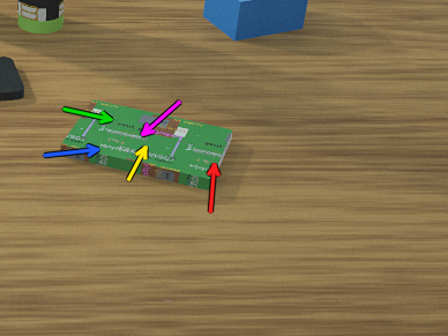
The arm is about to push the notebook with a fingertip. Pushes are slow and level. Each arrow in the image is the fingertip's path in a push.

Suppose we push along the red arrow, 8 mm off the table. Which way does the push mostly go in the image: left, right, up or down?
up

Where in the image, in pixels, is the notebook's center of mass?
(147, 142)

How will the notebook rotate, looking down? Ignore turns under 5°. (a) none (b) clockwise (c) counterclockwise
c
